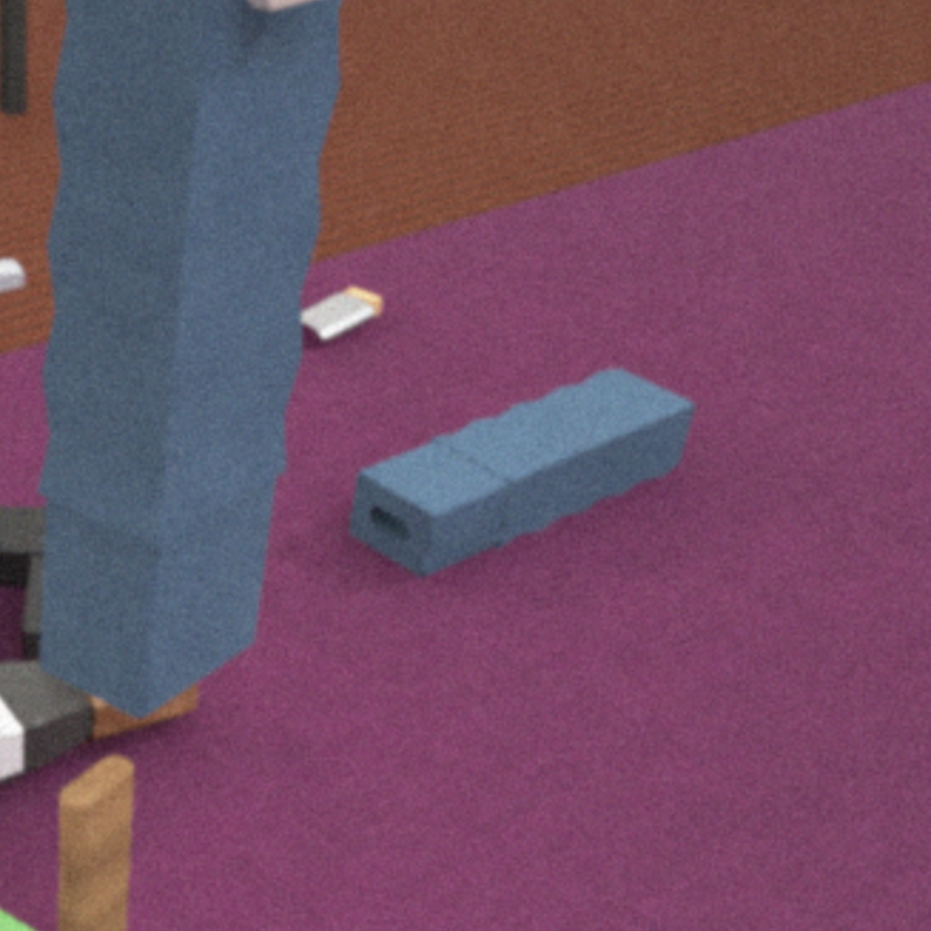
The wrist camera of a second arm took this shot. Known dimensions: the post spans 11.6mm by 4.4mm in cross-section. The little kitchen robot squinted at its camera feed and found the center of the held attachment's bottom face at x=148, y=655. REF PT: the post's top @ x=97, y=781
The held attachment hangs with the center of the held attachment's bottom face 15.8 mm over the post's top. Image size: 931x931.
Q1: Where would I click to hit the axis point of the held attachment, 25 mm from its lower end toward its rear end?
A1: x=165, y=463
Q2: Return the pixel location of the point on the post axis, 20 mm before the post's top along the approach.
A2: x=102, y=646
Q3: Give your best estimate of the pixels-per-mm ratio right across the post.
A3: 8.1
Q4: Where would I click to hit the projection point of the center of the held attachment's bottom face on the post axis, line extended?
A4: x=101, y=676
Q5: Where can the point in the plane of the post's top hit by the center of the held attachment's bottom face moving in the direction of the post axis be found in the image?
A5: x=142, y=760
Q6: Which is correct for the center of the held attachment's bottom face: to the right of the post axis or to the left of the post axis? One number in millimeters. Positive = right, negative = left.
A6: 5
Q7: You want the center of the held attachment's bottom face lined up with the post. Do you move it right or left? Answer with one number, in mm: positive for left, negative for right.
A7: 5
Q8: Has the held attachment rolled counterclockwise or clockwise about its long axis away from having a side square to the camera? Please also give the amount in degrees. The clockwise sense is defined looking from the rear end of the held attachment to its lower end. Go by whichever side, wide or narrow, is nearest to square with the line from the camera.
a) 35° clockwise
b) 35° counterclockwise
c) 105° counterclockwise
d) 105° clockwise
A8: a
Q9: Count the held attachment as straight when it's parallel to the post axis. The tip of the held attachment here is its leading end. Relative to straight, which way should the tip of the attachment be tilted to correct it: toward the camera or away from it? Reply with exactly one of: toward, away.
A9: away
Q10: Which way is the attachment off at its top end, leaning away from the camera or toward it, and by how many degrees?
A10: Away from the camera, 2°
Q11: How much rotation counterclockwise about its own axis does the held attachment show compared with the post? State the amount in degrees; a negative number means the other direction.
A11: 0
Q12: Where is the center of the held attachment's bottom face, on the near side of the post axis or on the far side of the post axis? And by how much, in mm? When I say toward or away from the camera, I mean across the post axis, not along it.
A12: far side, 5 mm
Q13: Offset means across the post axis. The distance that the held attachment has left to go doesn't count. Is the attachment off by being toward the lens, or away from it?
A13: Away from the lens, 5 mm.
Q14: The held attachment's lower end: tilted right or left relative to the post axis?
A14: left
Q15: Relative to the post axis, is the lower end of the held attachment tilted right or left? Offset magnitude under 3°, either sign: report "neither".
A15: neither
